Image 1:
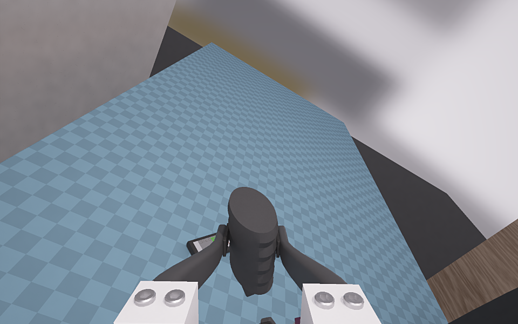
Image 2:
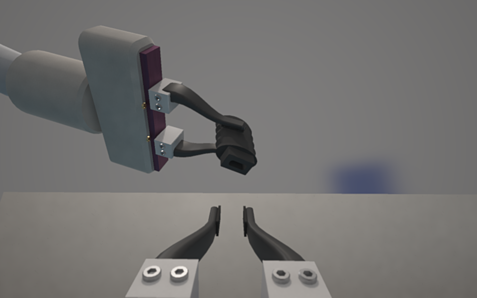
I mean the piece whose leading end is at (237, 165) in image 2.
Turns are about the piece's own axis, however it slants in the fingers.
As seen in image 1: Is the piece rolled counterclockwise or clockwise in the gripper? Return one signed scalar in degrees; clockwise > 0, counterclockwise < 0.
-24
